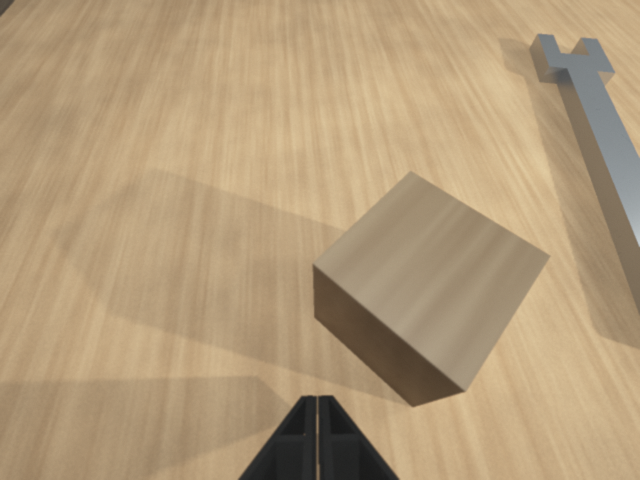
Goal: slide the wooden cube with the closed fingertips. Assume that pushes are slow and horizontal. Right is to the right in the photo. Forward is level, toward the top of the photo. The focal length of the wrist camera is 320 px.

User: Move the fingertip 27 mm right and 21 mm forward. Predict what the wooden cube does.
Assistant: It slides, and turns counterclockwise by about 15° (seen from above).
